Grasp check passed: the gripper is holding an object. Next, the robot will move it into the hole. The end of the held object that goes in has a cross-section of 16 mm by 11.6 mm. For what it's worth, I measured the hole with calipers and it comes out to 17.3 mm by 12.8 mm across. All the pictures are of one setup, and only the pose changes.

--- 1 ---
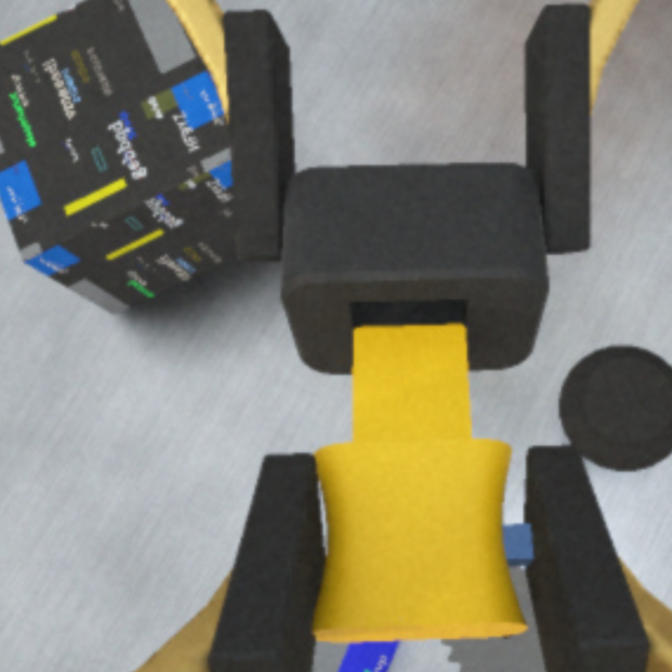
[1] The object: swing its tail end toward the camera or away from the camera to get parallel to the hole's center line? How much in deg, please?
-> 0°

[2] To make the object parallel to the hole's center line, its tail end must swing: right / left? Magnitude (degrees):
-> 0°

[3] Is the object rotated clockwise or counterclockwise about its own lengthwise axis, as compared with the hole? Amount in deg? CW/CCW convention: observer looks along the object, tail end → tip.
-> 0°

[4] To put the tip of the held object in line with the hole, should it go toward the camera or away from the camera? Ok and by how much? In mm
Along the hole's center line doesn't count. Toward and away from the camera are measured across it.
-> 0.0 mm
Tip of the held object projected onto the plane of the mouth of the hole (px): (409,322)
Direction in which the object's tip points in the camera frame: [-0.04, -0.90, 0.43]

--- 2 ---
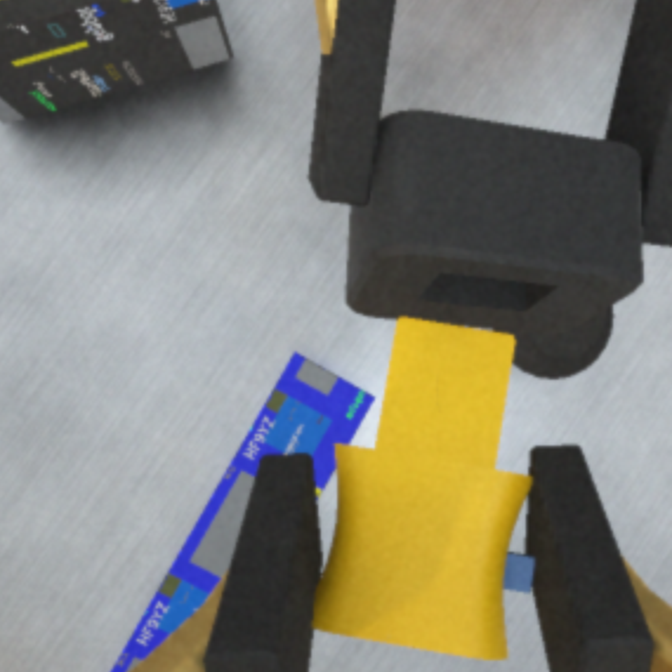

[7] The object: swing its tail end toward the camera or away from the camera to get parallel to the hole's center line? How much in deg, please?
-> Toward, 4°

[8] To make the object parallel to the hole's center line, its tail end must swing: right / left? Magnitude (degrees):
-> Right, 8°

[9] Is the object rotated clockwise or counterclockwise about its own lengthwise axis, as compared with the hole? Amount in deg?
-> Counterclockwise, 14°

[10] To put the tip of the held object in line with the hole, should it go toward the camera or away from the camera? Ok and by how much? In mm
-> Away, 1.4 mm
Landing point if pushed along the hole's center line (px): (456,289)
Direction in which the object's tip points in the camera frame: [0.17, -0.98, 0.13]

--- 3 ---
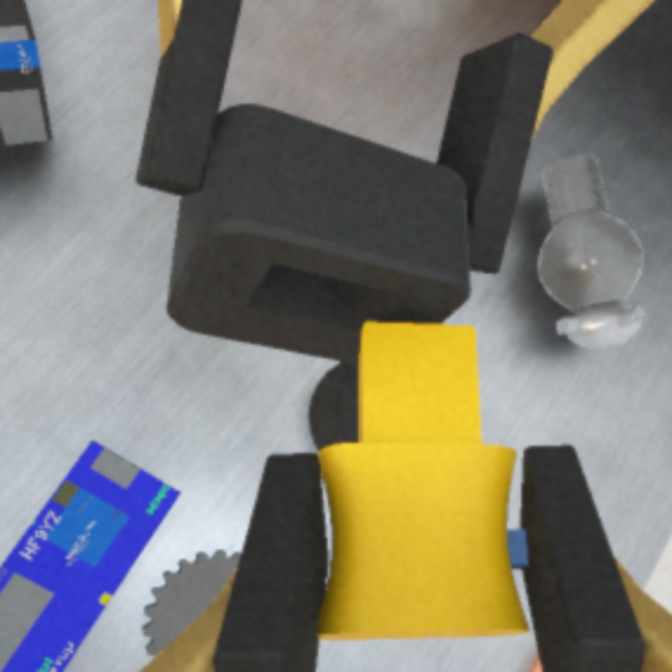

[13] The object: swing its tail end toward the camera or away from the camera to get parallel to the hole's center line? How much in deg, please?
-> Toward, 3°

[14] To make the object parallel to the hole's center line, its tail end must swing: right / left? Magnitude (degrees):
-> 0°

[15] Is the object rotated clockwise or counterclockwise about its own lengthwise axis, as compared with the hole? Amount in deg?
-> Counterclockwise, 20°

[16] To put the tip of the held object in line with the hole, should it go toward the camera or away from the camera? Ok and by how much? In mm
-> Toward, 5.3 mm
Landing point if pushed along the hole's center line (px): (414,318)
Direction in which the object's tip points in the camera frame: [-0.03, -0.93, 0.37]

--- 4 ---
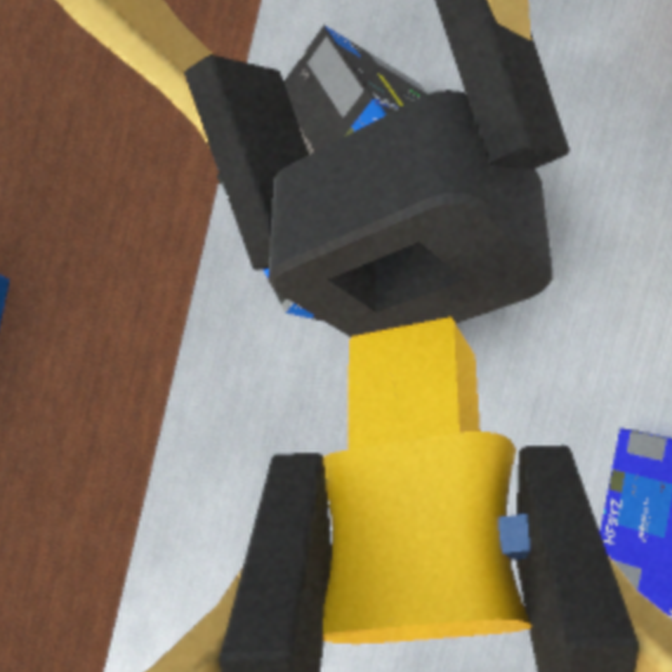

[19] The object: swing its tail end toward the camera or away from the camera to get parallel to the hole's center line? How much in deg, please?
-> 0°

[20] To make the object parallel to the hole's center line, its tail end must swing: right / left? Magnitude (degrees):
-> 0°

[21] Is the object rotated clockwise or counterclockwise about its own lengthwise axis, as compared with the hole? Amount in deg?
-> Clockwise, 15°

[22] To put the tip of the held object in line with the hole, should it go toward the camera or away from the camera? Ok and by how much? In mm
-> Away, 0.2 mm
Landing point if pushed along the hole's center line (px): (411,278)
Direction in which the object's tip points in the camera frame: [-0.04, -0.90, 0.43]

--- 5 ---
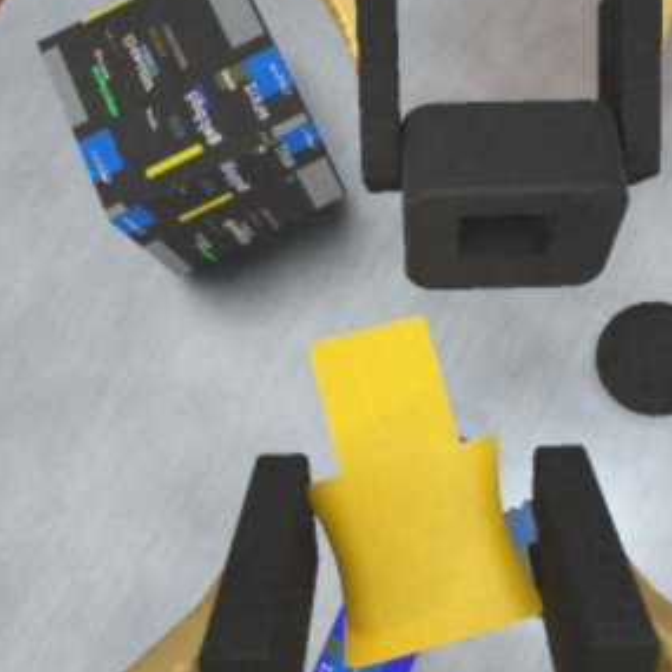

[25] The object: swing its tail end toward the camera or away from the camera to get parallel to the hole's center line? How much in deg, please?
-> Toward, 17°

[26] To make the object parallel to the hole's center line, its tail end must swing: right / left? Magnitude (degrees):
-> Left, 13°

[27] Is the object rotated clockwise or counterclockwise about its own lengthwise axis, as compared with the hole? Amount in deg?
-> 0°

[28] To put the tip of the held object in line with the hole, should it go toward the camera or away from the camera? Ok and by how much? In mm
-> Away, 20.3 mm
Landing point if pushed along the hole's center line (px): (366,169)
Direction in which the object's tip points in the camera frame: [-0.26, -0.95, 0.14]

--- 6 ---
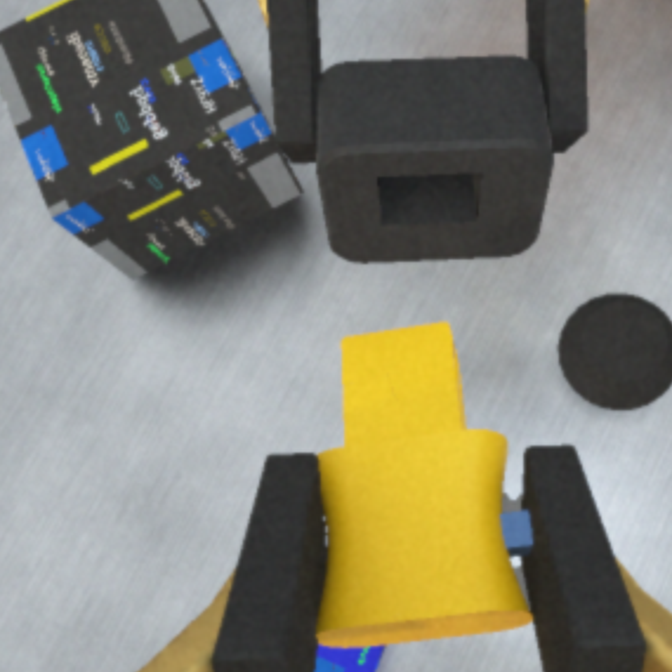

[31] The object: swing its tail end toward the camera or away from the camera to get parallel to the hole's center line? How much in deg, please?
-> Away, 2°

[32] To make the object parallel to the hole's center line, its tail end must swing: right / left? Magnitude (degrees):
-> Left, 1°

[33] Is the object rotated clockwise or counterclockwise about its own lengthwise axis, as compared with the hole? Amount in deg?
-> Counterclockwise, 9°

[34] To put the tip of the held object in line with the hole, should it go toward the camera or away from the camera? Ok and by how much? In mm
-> Away, 2.1 mm
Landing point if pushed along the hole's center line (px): (394,194)
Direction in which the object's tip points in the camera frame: [-0.08, -0.87, 0.48]

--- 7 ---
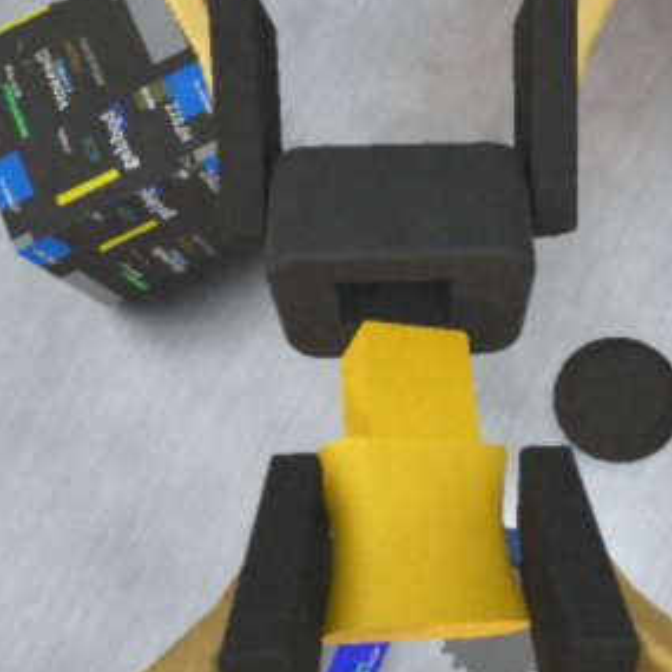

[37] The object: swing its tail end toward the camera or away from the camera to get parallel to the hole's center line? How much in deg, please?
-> 0°

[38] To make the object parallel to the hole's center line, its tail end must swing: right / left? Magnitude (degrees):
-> Left, 3°

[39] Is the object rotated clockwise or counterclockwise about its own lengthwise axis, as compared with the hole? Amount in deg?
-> Clockwise, 21°

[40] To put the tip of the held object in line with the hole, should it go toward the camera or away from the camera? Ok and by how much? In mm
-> Toward, 1.7 mm
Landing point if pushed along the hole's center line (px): (401,309)
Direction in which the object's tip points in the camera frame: [-0.09, -0.90, 0.42]

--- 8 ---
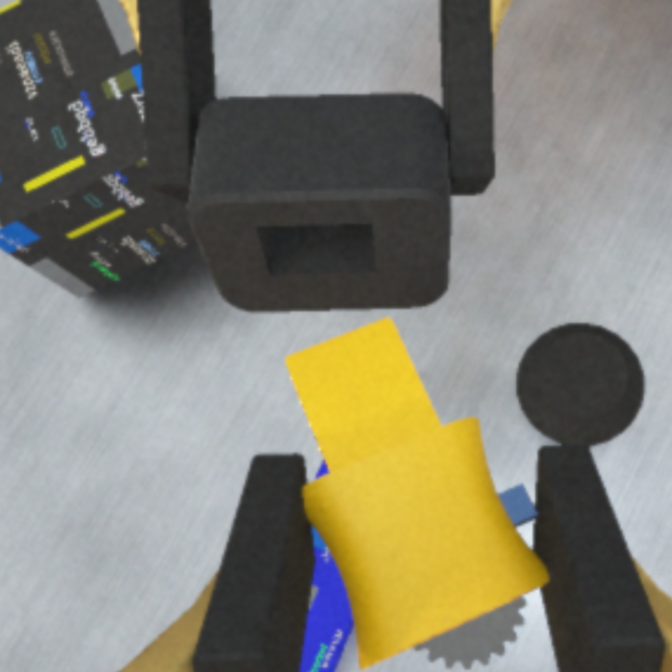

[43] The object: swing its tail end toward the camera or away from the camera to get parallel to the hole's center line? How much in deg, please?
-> Toward, 4°

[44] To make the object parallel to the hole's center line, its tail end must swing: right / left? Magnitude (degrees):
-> Left, 22°

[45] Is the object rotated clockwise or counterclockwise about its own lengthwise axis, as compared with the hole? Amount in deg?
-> 0°

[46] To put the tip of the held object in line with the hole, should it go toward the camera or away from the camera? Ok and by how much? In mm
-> Toward, 0.3 mm
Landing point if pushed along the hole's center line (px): (341,252)
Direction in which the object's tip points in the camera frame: [-0.41, -0.86, 0.31]
